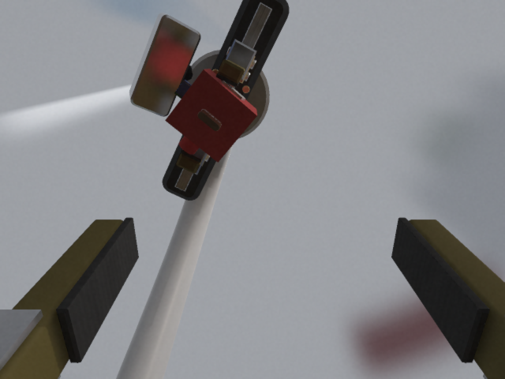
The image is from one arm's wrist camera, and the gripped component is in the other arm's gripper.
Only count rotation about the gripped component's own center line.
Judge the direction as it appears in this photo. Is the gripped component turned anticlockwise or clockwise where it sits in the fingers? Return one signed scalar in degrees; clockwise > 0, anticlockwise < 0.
13
